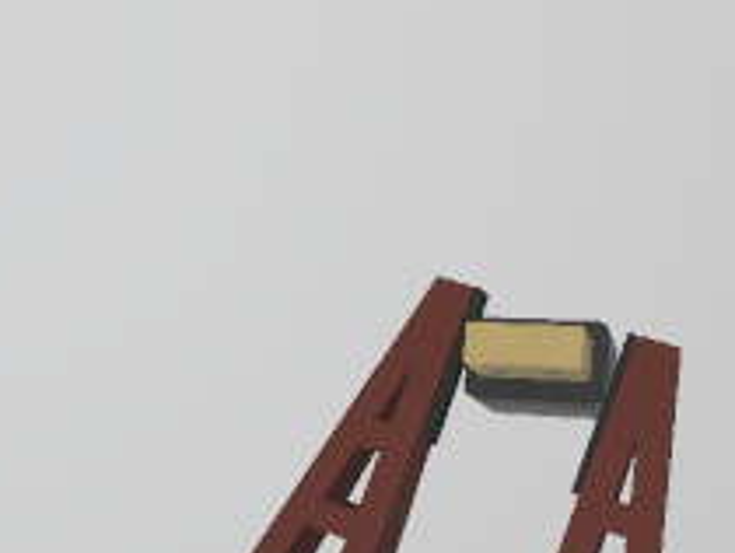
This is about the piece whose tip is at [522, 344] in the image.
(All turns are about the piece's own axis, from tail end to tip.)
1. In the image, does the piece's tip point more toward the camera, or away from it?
toward

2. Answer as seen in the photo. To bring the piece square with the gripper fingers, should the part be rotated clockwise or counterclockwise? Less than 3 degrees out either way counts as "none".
clockwise
